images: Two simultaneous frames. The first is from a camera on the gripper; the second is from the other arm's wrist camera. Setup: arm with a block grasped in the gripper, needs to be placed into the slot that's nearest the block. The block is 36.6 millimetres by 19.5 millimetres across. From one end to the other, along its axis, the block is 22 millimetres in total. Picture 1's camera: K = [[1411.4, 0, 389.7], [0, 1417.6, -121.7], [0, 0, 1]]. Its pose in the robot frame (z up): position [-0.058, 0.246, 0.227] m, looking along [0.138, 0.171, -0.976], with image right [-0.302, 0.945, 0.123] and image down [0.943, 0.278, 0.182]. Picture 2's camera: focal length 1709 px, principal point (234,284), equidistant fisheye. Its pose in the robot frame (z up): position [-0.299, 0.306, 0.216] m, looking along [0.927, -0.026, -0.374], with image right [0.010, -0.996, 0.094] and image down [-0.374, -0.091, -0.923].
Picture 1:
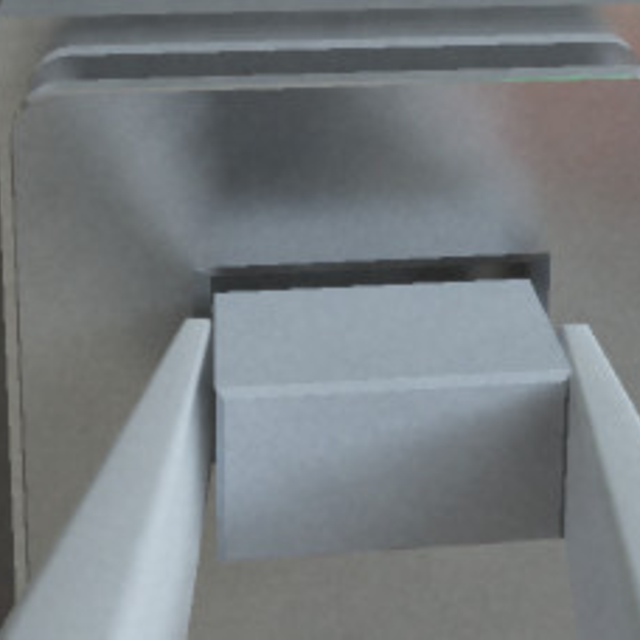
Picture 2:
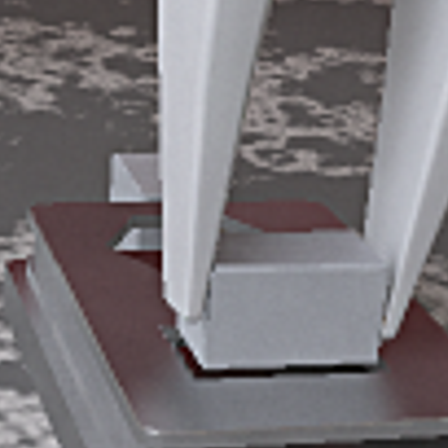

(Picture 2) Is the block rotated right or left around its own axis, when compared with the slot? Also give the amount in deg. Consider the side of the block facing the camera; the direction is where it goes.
0°

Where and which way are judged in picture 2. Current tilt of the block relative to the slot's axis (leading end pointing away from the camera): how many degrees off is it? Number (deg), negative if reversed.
0

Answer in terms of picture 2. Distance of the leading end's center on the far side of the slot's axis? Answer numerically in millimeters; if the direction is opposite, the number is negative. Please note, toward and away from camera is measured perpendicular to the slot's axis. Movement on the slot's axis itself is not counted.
0

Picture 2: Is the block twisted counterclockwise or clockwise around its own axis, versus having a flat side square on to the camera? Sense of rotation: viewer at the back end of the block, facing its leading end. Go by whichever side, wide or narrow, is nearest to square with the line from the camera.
Counterclockwise

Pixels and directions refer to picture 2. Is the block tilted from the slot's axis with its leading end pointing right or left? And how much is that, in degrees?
0°
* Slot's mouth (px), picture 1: (373,358)
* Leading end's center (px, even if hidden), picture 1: (372,359)
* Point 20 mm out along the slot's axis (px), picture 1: (395,457)
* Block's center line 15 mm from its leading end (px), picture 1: (387,431)
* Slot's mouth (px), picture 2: (275,349)
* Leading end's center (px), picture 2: (276,348)
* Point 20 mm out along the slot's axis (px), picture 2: (285,258)
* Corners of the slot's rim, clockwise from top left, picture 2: (172,331), (345,326), (379,367), (199,375)
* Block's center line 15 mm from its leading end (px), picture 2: (283,280)
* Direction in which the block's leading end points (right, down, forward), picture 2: [-0.09, 0.92, 0.37]
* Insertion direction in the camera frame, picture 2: [-0.09, 0.92, 0.37]
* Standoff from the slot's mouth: 0 mm
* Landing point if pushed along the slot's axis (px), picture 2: (275,349)
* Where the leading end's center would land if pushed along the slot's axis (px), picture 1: (372,359)
